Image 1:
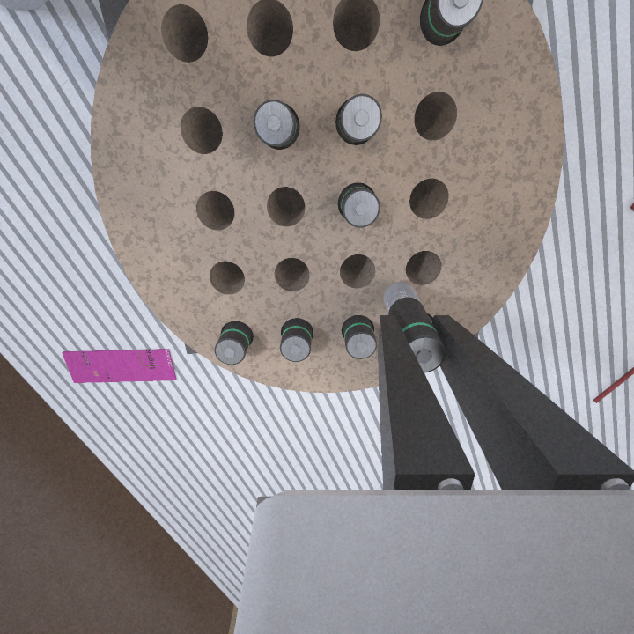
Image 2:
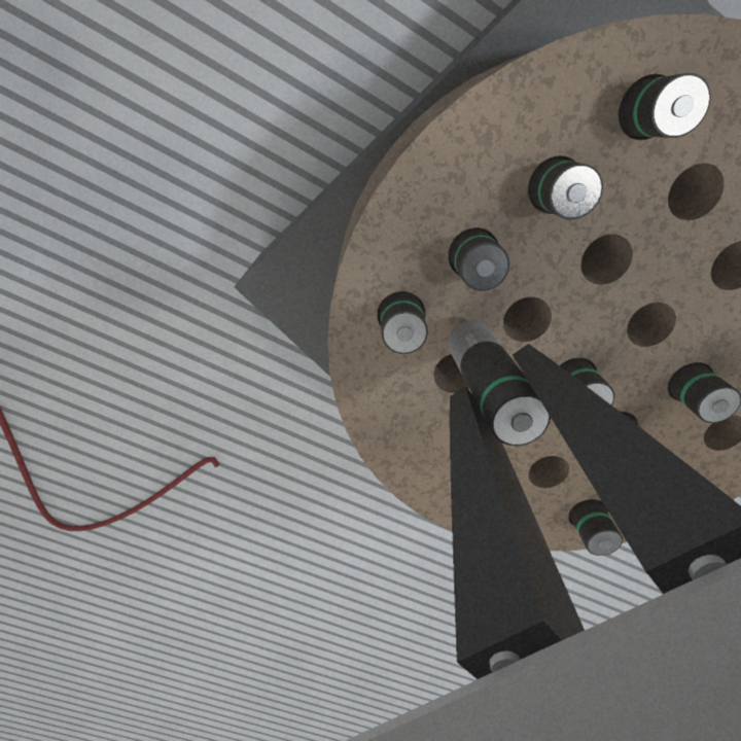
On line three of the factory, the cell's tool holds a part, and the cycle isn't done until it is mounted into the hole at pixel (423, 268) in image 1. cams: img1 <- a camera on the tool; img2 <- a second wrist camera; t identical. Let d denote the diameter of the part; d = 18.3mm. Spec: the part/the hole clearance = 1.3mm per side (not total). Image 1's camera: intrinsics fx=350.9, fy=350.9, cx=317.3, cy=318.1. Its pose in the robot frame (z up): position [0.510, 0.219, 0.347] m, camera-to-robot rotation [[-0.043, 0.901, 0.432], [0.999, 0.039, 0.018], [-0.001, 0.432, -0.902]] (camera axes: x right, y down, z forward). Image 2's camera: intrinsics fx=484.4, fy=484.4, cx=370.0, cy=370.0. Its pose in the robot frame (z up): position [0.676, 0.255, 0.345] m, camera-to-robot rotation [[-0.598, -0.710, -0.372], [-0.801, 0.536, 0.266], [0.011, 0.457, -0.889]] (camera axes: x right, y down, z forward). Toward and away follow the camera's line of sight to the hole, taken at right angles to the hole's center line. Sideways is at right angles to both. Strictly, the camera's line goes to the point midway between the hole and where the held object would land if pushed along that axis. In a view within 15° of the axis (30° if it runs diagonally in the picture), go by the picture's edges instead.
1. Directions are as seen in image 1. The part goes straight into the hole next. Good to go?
Not yet. Swing the part's back end 3° right, pivoting on its tip. Shift the part 14.6 mm right and 14.3 mm toward the top of the picture. Then push it straight in.
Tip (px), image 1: (399, 296)
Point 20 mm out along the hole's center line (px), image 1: (433, 279)
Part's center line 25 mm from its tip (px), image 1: (406, 314)
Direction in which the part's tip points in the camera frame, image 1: [0.05, -0.43, 0.90]
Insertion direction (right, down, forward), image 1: [0.00, -0.43, 0.90]
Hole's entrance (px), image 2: (456, 373)
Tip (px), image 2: (469, 340)
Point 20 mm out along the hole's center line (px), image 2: (464, 395)
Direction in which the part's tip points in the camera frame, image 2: [-0.05, -0.43, 0.90]
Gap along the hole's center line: 8.9 mm
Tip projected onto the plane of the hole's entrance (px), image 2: (465, 332)
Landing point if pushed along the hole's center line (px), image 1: (396, 291)
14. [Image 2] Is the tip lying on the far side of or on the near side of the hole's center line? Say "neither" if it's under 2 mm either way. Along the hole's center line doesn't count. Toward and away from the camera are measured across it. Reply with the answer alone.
Near side
